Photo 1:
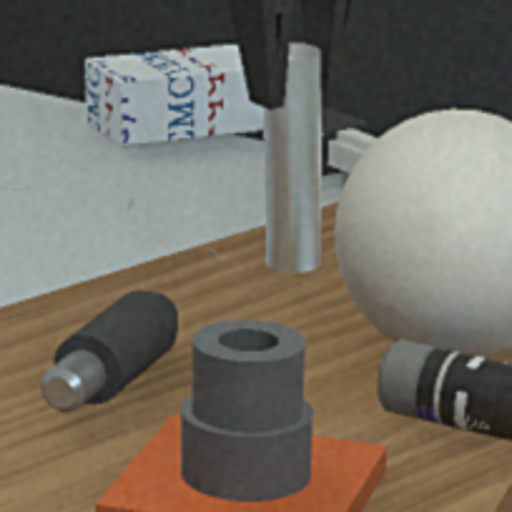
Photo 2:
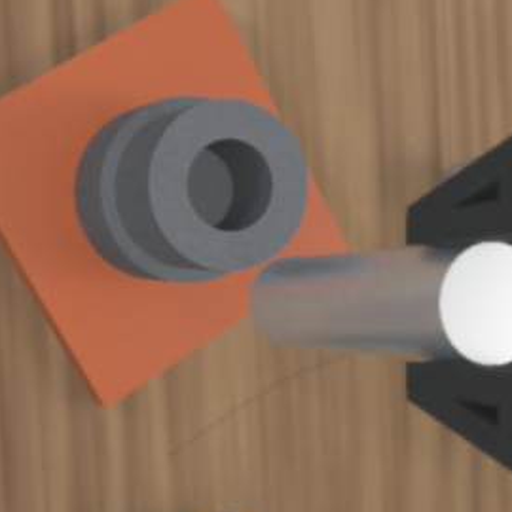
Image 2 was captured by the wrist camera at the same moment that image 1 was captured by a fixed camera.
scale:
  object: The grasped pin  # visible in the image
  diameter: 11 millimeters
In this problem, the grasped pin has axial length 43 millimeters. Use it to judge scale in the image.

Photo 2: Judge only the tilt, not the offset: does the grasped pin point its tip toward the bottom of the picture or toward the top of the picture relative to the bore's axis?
down
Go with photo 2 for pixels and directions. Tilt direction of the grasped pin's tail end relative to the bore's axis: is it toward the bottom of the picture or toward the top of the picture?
up
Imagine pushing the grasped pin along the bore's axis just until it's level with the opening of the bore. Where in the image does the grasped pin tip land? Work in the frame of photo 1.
(292, 319)
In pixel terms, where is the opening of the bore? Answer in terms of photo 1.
(248, 340)
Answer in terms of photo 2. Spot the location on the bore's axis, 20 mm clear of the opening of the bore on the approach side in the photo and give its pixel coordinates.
(296, 177)
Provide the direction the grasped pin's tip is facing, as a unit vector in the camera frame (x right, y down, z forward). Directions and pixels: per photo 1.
[-0.04, 0.86, 0.51]
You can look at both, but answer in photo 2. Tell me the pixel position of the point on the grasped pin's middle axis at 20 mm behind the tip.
(370, 302)
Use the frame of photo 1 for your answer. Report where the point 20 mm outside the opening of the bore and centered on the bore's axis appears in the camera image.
(250, 243)
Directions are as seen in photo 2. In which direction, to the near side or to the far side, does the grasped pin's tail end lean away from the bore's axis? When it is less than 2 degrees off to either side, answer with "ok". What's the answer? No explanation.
ok
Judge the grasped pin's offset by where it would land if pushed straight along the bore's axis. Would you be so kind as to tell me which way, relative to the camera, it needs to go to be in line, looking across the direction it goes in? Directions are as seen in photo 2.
Toward the camera
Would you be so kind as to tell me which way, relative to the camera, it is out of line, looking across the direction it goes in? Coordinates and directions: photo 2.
Away from the camera
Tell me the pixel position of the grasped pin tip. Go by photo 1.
(293, 262)
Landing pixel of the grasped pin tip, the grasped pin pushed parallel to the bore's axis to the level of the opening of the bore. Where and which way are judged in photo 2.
(251, 298)
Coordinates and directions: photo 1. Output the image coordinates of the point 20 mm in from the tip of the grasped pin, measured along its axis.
(292, 165)
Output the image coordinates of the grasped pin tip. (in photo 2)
(290, 302)
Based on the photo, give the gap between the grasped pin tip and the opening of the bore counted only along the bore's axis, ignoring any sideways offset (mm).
12
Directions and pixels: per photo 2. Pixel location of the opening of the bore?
(230, 185)
